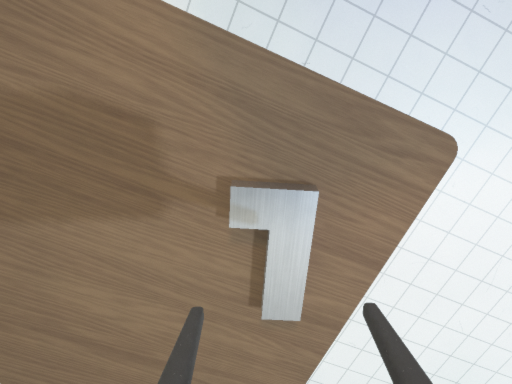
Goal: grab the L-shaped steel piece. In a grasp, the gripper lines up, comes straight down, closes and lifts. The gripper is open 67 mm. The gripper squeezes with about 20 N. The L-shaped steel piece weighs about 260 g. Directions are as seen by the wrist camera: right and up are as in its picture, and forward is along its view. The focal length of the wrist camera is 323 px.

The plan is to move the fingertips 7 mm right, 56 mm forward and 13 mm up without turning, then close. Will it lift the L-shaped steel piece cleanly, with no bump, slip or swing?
No

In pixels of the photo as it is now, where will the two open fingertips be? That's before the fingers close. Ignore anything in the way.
(230, 255) and (343, 252)

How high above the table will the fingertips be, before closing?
14 mm

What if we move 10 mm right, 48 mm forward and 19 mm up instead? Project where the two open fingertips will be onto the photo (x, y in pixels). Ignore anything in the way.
(234, 247) and (352, 244)

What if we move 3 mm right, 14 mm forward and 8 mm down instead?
(214, 317) and (358, 314)

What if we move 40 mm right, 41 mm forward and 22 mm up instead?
(288, 244) and (411, 241)

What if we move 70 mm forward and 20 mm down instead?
(221, 302) and (326, 300)

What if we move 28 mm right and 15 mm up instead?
(271, 277) and (430, 273)

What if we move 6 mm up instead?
(203, 298) and (362, 295)

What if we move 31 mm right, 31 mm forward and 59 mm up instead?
(272, 176) and (402, 173)
